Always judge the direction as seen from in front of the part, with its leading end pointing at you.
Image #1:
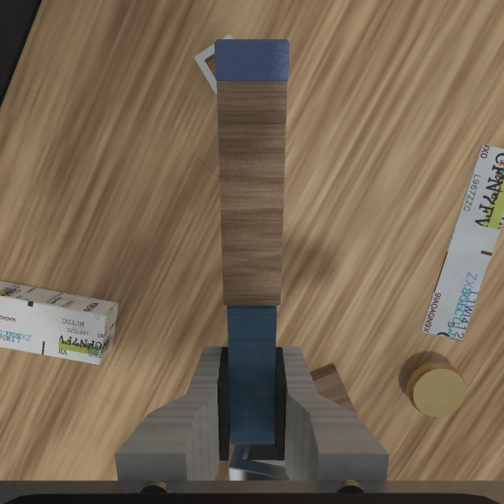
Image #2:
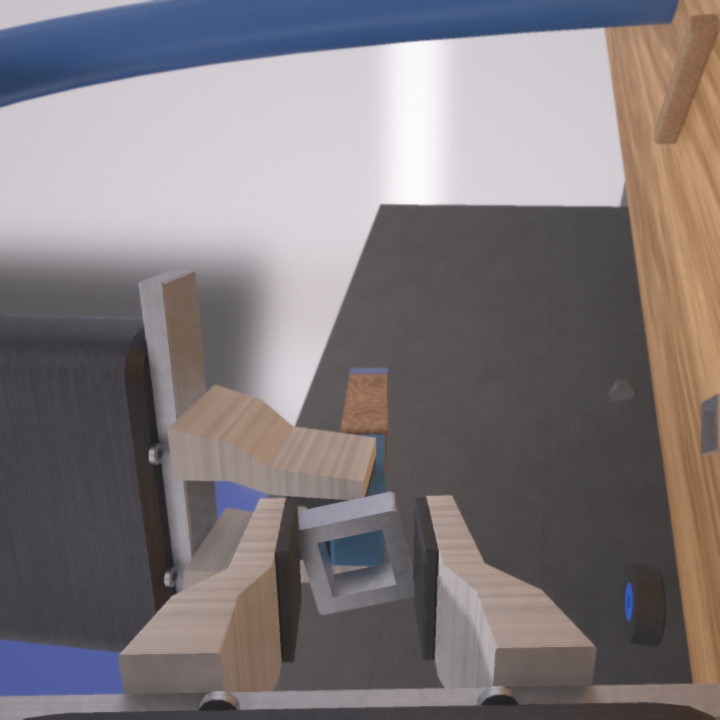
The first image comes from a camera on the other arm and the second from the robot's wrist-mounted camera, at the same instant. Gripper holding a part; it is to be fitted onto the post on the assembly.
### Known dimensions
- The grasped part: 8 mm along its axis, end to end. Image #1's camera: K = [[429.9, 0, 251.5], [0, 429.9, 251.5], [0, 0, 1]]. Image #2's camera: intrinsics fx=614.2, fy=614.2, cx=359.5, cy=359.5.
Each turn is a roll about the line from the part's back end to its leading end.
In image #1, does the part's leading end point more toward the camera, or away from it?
toward
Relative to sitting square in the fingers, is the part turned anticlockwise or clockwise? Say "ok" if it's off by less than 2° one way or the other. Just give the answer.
clockwise
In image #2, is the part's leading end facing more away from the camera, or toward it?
away
